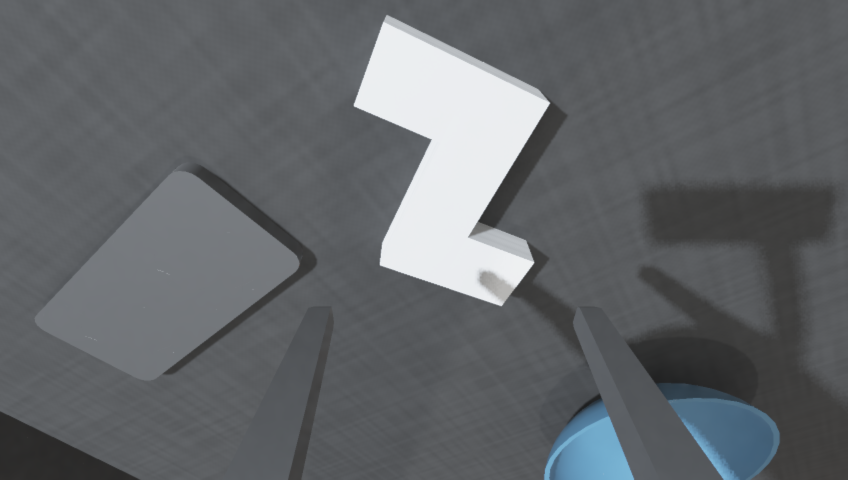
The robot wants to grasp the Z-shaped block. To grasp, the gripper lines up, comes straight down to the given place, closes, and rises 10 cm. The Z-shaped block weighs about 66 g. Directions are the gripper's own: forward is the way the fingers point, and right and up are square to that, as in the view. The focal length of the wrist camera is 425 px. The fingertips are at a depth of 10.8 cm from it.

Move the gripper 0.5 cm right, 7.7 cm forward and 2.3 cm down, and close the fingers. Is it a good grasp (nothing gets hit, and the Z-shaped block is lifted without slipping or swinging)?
Yes.

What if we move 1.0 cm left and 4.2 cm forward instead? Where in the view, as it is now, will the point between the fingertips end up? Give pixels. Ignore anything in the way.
[415, 225]

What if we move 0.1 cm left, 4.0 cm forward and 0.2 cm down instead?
[441, 233]

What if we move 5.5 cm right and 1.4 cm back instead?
[699, 357]

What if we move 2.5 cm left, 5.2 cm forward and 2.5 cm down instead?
[377, 265]

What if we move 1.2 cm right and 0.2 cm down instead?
[502, 318]

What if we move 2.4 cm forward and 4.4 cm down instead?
[443, 355]

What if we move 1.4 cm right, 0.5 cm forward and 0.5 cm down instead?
[502, 314]
